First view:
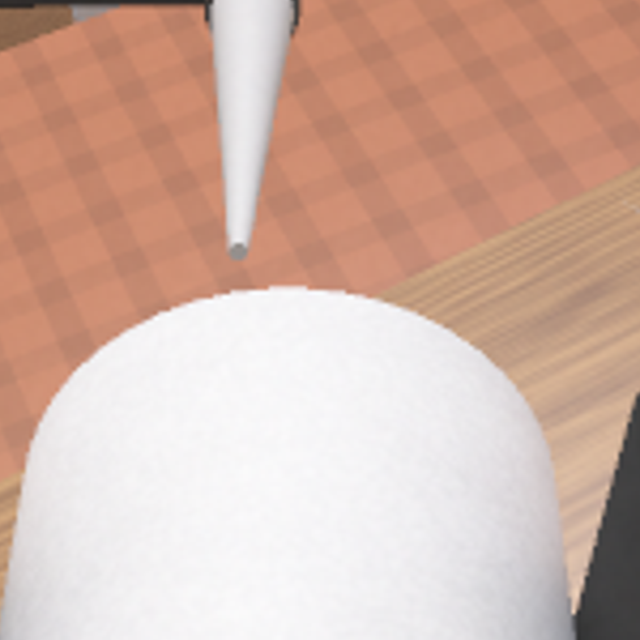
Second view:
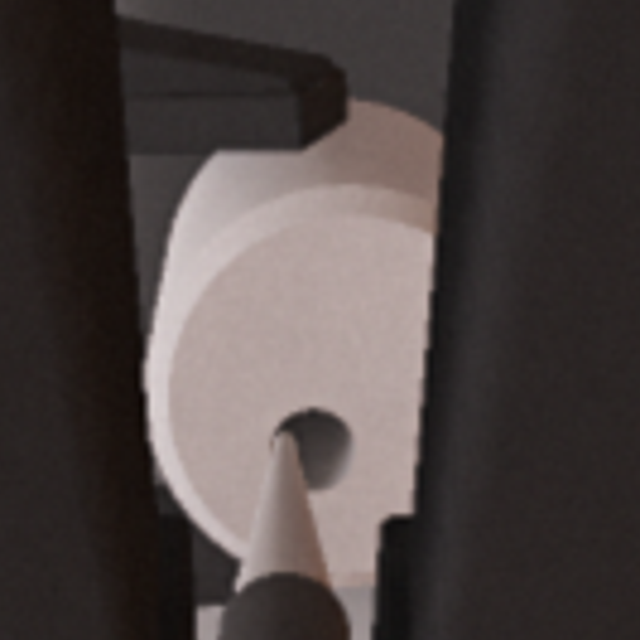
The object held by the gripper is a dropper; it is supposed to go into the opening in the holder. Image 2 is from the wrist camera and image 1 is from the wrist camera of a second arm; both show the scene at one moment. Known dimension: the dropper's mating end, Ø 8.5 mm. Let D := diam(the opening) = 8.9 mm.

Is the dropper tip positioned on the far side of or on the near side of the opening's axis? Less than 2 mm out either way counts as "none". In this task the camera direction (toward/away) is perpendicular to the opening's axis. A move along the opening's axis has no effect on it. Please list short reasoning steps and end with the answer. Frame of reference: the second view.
The second view: tip at x=284, y=441, opening at x=312, y=450
The first view: tip at x=238, y=251, opening at x=350, y=460
Let g be the gap along the axis, d the offset away from the second view's camera, and s the offset to the right in the second view
s ≈ -2.7 mm
In the second view it looks -0.9 mm out along the axis: 0.31 g + 0.95 d + 0.02 s = -0.9
In the first view it looks 17.9 mm out along the axis: 0.62 g + 0.01 d - 0.79 s = 17.9
Solving: g = 25.6 mm, d = -9.2 mm
Final answer: near side
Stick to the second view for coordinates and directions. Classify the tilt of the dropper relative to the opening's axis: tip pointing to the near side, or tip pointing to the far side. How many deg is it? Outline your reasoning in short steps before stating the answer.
Tip at x=284, y=441
30 mm back along its center line: x=284, y=562
If it were straight, that would be at x=284, y=562
The difference has a component of 0.0 px to the far side
At about 12.12 px/mm, that's 0.0 / 12.12 = 0.0 mm
Its tail end leans asin(0.0 / 30) = 0° that way
Final answer: 0°
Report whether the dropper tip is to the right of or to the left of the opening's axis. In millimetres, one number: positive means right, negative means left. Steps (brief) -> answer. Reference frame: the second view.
Tip at x=284, y=441, opening at x=312, y=450
Gap along the axis ≈ 25.7 mm
Pushed straight in, it lands at x=284, y=361
Its miss has a component of 26.6 px left
Scale that way ≈ 9.76 px/mm
Offset = 26.6 / 9.76 = 2.7 mm
Final answer: -2.7
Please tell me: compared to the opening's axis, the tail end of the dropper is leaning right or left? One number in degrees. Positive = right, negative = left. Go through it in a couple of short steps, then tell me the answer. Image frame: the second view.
Tip at x=284, y=441
30 mm back along its center line: x=284, y=562
If it were straight, that would be at x=284, y=562
The difference has a component of 0.0 px left
At about 12.65 px/mm, that's 0.0 / 12.65 = 0.0 mm
Its tail end leans asin(0.0 / 30) = 0° that way
Final answer: 0
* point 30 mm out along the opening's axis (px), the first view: x=347, y=248
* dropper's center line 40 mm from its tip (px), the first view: x=251, y=32
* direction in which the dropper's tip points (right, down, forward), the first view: [-0.04, 0.74, -0.67]
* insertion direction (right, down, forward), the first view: [-0.04, 0.74, -0.67]
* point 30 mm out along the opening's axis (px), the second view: x=316, y=556
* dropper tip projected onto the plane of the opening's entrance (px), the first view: x=227, y=436
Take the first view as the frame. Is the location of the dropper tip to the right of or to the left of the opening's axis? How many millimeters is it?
left, 9.5 mm
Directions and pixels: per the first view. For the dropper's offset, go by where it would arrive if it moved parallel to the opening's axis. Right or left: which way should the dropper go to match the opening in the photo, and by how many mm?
Right, 9.5 mm
